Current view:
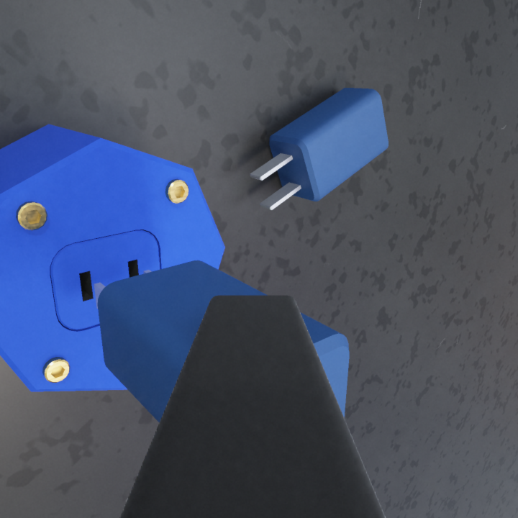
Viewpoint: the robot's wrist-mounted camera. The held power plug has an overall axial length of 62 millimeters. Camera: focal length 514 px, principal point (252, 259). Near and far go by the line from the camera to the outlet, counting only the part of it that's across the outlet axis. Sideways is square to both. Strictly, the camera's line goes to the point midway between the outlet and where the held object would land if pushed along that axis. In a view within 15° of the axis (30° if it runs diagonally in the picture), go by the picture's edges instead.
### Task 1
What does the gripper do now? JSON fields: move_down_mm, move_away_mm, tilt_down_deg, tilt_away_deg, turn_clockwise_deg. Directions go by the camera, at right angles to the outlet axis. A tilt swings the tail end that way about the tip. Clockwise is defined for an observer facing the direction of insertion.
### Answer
{"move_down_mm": 0.1, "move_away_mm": -0.1, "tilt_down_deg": 0, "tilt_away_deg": 0, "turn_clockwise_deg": 0}

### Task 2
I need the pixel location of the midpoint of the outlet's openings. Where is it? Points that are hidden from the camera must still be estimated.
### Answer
(110, 279)

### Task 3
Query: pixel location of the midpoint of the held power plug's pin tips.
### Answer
(122, 288)

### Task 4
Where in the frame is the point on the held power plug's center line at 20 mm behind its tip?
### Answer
(163, 318)

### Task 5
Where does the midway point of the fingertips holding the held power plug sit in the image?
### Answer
(252, 366)

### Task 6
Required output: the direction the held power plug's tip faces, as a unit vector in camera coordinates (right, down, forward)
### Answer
[-0.62, -0.28, 0.73]

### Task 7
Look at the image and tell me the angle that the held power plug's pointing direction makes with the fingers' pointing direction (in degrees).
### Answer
39

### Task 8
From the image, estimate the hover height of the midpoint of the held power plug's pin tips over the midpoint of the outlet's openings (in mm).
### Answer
6.6

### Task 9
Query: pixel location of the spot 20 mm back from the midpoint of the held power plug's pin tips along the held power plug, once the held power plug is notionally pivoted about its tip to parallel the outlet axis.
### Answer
(163, 317)

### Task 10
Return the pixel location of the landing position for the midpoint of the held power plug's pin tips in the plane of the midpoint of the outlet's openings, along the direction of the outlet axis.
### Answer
(111, 279)

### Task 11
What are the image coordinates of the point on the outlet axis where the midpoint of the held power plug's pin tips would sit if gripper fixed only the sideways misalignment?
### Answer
(122, 288)
